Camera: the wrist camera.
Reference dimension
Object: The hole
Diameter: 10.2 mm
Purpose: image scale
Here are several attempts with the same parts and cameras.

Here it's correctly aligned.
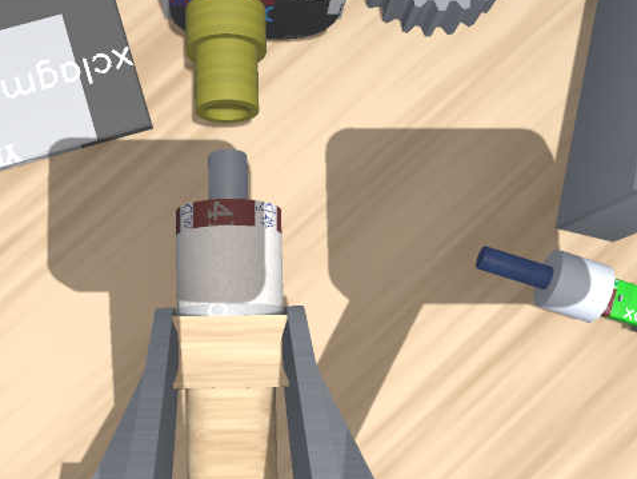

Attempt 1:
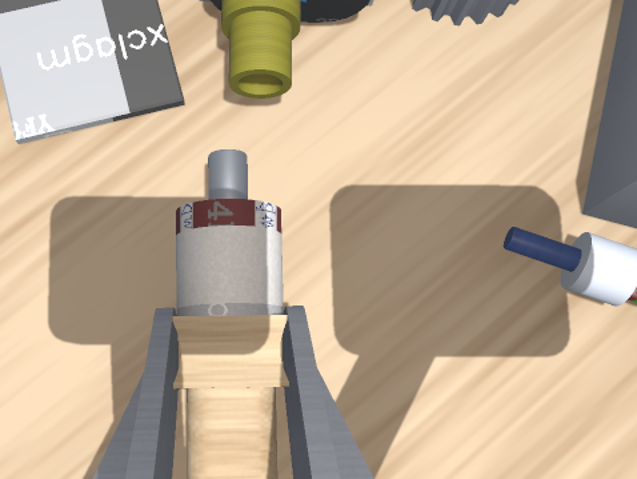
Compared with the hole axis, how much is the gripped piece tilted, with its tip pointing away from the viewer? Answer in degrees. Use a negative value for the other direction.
-3.2
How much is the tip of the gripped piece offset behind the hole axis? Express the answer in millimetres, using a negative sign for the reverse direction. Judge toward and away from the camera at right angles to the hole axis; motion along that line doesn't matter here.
-0.2

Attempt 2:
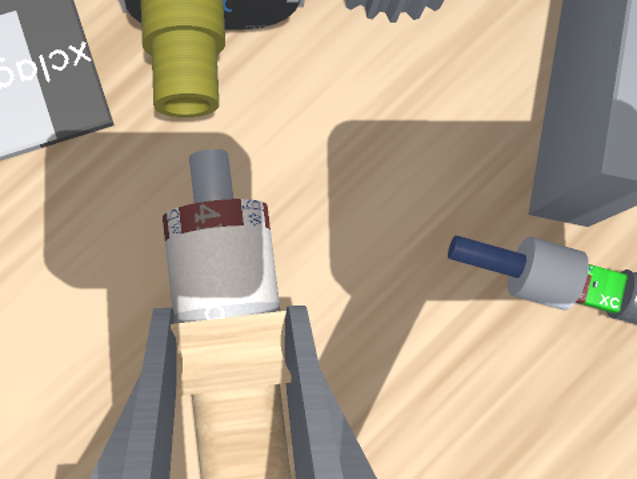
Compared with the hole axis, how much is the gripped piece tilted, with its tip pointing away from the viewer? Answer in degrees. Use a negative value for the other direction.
-1.0
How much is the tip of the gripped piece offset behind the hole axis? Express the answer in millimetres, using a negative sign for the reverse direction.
2.8

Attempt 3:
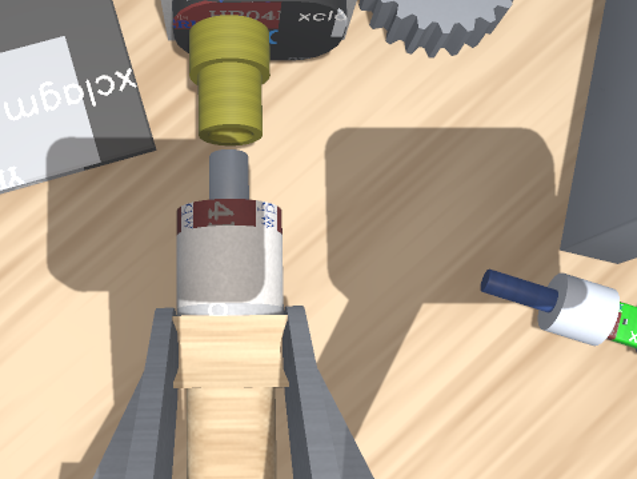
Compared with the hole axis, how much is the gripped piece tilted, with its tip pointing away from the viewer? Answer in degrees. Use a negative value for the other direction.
-0.1
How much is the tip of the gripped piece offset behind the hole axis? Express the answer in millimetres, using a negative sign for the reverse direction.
0.0

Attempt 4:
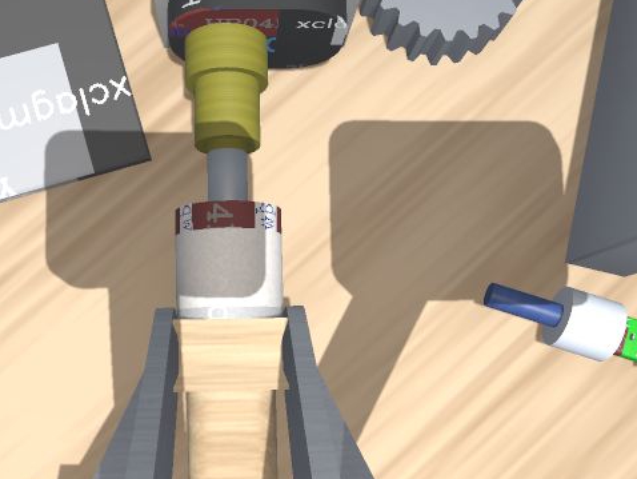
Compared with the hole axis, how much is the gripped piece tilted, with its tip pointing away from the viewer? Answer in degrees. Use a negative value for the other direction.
-2.7
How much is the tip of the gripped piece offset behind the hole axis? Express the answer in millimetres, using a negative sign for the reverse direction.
2.0

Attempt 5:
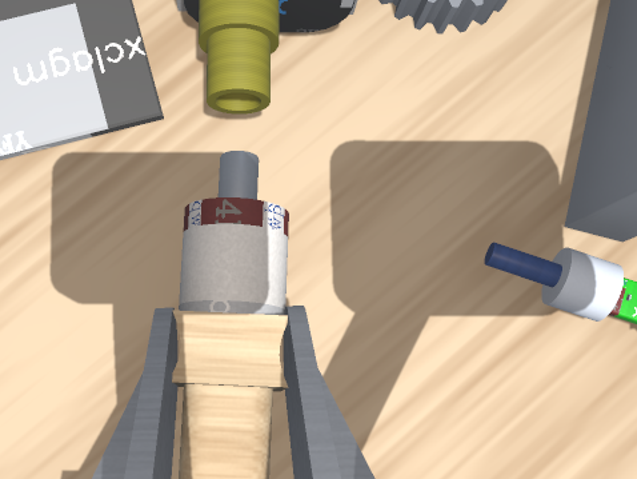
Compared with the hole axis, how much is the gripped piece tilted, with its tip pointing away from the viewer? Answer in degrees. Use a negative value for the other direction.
1.4
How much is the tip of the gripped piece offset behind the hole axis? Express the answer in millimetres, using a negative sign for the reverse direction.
1.9

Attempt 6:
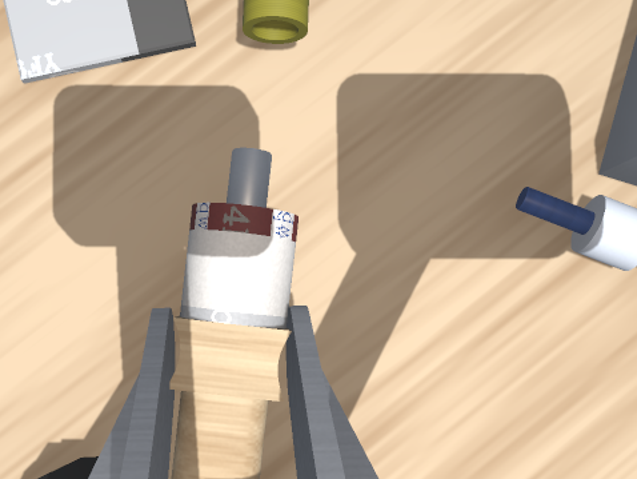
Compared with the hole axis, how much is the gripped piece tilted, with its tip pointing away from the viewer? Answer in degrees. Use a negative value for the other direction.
-3.7
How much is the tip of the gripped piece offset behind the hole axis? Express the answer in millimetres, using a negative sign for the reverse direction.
0.0

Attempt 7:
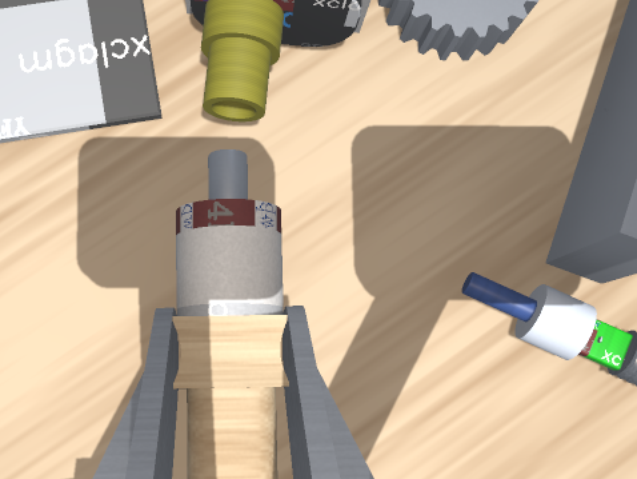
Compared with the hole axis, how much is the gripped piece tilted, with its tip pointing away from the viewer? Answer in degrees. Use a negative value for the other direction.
0.0
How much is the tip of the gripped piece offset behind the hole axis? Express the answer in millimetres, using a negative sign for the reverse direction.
-2.4
